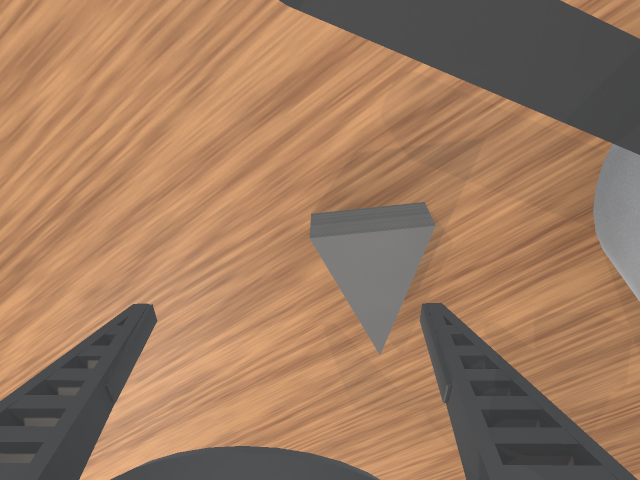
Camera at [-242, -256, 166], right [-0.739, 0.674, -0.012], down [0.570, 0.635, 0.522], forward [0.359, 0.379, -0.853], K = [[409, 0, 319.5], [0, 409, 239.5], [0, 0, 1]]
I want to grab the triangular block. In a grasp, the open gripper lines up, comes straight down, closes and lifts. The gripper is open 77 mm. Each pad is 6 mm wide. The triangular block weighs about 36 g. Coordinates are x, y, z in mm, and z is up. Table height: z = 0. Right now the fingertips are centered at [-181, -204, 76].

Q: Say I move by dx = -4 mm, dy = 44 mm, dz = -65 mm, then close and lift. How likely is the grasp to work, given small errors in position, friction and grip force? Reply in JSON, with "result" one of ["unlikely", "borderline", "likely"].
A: {"result": "likely"}

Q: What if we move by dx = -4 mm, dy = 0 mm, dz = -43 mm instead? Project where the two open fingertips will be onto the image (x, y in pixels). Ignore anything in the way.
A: [202, 230] and [407, 228]
